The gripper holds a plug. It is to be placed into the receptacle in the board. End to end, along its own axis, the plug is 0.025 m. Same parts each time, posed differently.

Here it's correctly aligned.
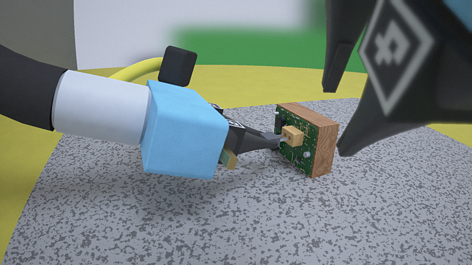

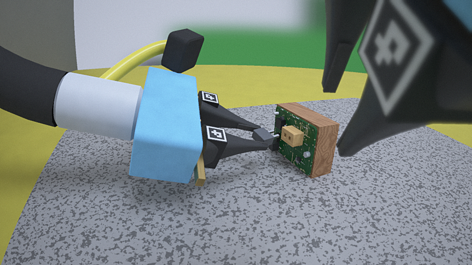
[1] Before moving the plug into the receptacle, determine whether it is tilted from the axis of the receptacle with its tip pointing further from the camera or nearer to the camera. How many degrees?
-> 13.0° further
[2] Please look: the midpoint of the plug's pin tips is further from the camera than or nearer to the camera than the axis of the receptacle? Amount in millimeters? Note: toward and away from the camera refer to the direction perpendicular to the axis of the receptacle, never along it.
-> 9.2 mm further
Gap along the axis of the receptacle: 6.9 mm

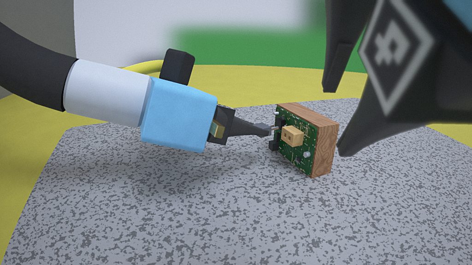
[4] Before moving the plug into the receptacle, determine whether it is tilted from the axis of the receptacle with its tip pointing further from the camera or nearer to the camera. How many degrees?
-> 2.8° further
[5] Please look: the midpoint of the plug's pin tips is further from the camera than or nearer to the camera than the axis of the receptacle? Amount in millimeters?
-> 18.1 mm further
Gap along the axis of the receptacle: 0.6 mm

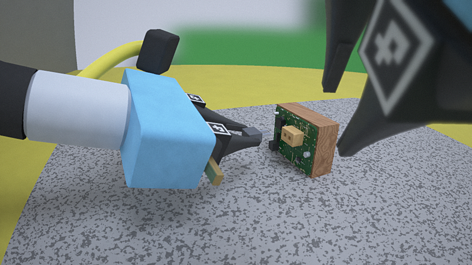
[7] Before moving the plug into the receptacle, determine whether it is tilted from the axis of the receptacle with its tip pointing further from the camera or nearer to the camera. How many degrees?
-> 0.0°
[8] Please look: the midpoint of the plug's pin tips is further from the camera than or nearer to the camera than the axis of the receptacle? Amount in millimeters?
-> 1.1 mm further
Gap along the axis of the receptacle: 19.5 mm

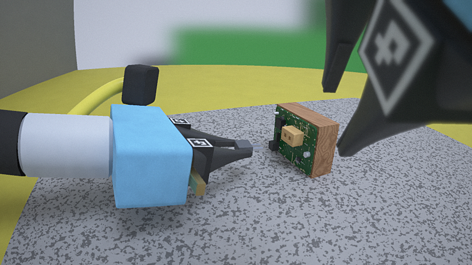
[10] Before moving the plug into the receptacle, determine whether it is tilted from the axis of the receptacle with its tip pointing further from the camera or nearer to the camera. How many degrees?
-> 6.6° nearer
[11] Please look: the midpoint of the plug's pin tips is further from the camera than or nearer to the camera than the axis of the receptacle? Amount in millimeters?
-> 2.1 mm further
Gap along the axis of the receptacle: 28.9 mm

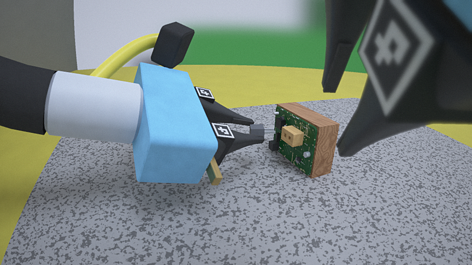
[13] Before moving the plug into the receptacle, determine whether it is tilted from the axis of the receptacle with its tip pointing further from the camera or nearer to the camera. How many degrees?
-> 20.0° nearer
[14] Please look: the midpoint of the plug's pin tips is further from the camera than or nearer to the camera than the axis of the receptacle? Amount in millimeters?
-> 5.5 mm further
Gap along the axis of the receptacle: 9.9 mm

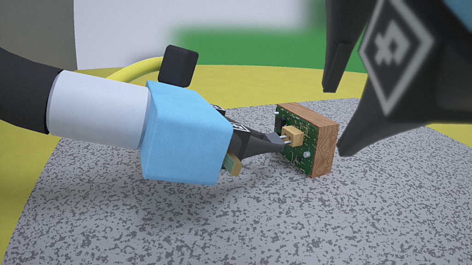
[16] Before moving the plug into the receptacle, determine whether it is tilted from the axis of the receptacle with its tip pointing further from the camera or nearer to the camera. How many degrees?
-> 8.8° further
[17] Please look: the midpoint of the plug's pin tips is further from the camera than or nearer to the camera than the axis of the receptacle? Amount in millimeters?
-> 6.1 mm nearer
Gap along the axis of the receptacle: 3.4 mm

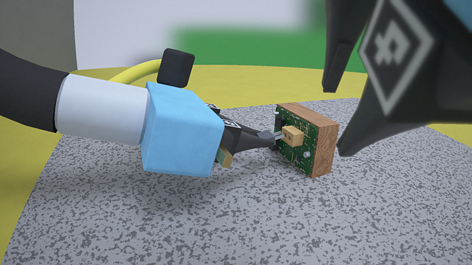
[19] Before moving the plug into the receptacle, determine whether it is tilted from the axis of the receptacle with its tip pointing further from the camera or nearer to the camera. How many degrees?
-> 13.6° nearer
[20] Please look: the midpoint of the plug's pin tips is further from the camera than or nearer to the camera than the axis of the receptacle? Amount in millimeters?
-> 3.0 mm further
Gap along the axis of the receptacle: 2.8 mm
